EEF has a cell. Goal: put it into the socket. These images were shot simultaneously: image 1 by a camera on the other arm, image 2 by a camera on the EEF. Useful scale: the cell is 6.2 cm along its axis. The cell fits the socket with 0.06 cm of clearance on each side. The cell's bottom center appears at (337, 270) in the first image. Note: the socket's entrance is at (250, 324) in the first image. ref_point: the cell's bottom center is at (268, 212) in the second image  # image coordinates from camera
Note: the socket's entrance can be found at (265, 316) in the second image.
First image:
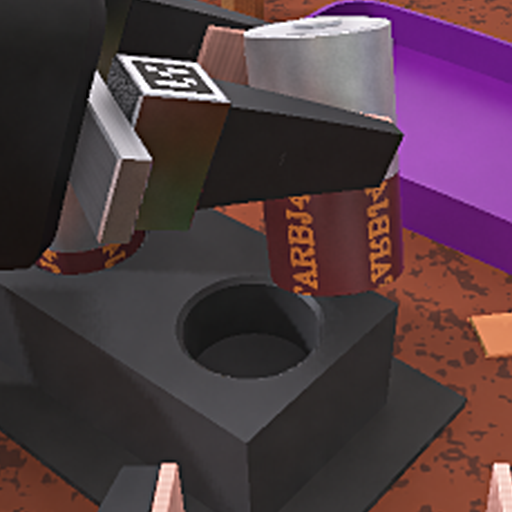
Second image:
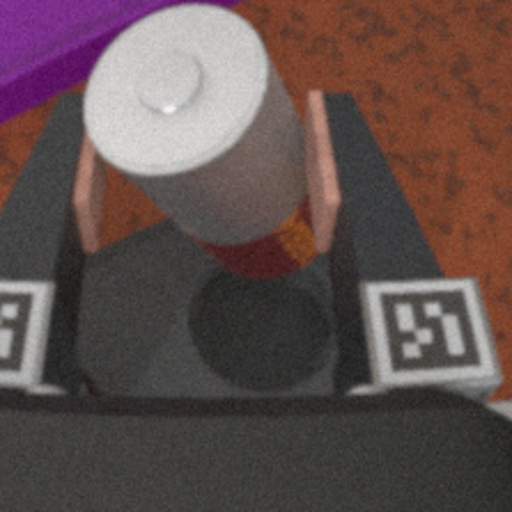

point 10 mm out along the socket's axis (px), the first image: (249, 294)
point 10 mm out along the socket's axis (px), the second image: (268, 308)
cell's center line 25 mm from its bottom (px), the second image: (236, 170)
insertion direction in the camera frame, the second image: [0.00, 0.44, 0.90]
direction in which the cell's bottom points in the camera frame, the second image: [0.34, 0.45, 0.83]
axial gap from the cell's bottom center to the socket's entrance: 10 mm
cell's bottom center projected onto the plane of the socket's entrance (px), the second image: (265, 226)
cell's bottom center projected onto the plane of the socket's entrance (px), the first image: (335, 300)
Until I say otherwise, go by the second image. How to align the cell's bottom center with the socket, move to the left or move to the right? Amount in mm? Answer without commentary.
6 mm right
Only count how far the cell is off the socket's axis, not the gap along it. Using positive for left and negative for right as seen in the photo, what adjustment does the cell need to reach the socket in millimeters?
-6 mm
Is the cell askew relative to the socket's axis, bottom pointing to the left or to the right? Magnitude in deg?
19 deg right
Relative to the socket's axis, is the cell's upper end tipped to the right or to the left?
left
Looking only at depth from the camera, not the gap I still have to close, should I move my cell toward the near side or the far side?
Toward the near side.
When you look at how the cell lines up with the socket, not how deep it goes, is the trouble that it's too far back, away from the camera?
Yes
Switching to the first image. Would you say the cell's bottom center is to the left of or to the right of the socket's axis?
right
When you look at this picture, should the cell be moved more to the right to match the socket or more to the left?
left
